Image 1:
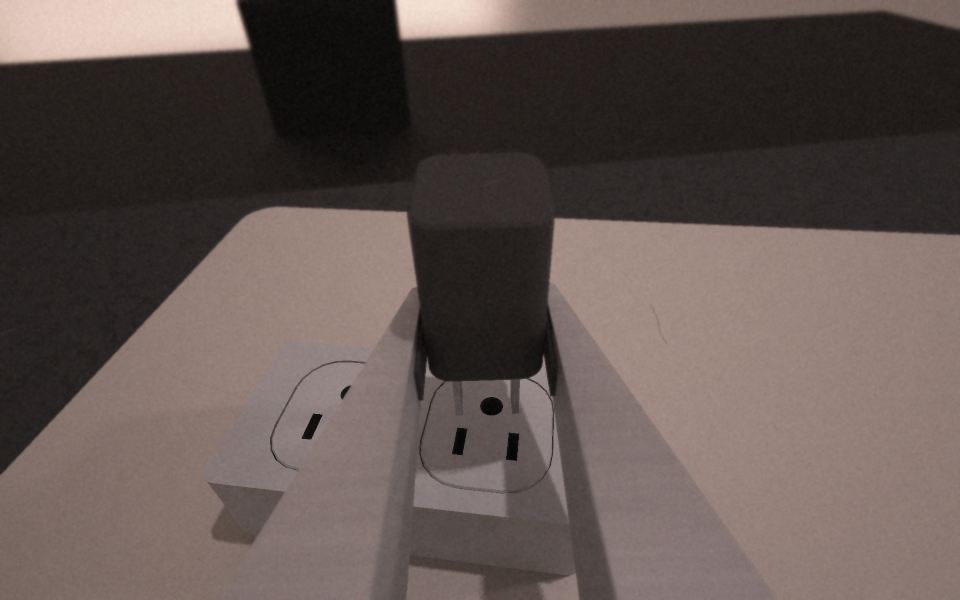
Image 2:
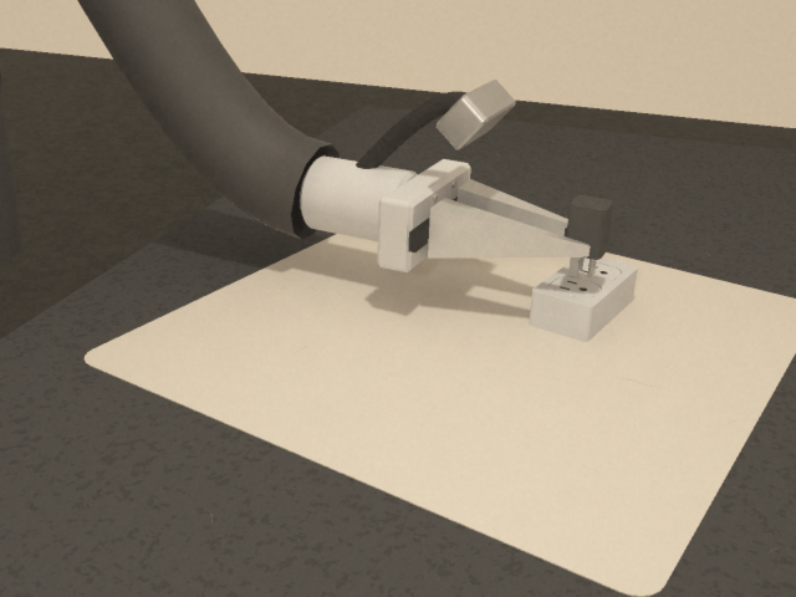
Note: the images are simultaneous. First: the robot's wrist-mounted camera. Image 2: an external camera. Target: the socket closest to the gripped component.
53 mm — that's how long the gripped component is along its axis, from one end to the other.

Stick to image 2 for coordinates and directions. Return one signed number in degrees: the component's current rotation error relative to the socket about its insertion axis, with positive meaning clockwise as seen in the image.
-9
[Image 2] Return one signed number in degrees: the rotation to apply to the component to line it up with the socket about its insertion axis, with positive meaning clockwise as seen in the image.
9
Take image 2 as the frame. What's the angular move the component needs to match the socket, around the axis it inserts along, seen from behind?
9 degrees clockwise
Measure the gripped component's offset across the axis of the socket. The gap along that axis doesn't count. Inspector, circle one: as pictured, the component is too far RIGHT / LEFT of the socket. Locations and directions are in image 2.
Right
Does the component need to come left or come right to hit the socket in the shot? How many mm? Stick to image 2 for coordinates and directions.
Left, 3.8 mm
